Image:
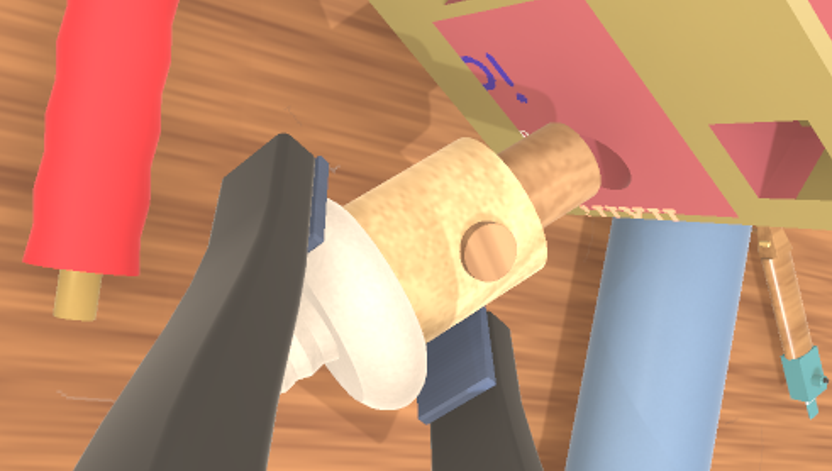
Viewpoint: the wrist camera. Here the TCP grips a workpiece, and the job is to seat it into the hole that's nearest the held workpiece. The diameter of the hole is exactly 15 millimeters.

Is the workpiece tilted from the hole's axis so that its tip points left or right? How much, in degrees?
right, 21°

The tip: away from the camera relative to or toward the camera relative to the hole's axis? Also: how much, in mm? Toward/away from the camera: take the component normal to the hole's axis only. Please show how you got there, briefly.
Tip at (573, 158), hole at (594, 162)
Gap along the axis ≈ 7.5 mm
Pushed straight in, it lands at (595, 127)
Its miss has a component of 30.0 px toward the camera
Scale that way ≈ 2.79 px/mm
Offset = 30.0 / 2.79 = 10.8 mm
=> toward, 10.8 mm
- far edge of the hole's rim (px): (583, 178)
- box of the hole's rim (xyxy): [559, 134, 631, 189]
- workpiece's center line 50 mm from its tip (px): (328, 308)
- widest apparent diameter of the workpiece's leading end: 81 px
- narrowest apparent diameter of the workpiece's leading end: 37 px
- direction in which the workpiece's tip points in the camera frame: [0.83, -0.48, 0.27]
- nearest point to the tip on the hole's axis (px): (573, 192)
